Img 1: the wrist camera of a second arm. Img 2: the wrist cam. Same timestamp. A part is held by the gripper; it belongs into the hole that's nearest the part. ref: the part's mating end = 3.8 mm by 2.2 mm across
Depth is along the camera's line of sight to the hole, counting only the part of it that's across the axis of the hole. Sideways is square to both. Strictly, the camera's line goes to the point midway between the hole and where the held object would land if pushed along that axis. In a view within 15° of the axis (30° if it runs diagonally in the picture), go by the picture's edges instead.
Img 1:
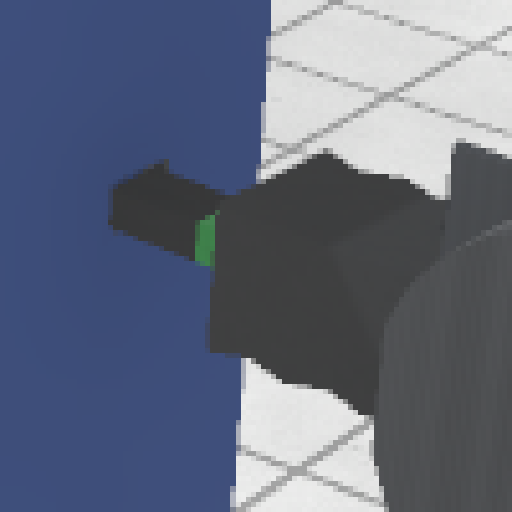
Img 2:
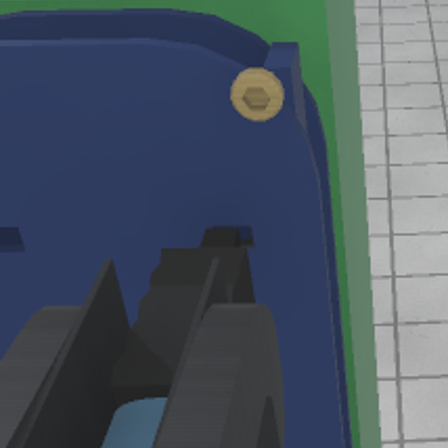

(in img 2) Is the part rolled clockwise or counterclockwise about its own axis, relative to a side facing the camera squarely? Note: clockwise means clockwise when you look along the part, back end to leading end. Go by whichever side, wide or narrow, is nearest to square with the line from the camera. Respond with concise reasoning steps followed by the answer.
Across its leading end, its midline runs from [207, 235] to [240, 235]
Square to the camera, that would run from [208, 230] to [239, 240]
So it's rolled about 23° counterclockwise
Answer: Counterclockwise
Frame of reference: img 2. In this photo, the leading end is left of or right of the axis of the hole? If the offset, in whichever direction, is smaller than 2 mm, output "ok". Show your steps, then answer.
Leading end at [223, 235], hole at [233, 237]
Gap along the axis ≈ 0.2 mm
Pushed straight in, it lands at [224, 234]
Its miss has a component of 9.5 px left
Scale that way ≈ 8.64 px/mm
Offset = 9.5 / 8.64 = 1.1 mm
Answer: ok
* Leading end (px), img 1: [131, 196]
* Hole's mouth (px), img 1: [141, 195]
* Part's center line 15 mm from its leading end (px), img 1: [361, 286]
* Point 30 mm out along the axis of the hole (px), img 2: [180, 410]
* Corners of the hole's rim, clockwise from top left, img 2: [214, 227], [249, 227], [252, 246], [217, 246]
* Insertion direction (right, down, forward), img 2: [0.01, -0.60, 0.80]
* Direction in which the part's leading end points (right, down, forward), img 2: [0.01, -0.60, 0.80]
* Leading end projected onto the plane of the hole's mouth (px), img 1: [128, 195]
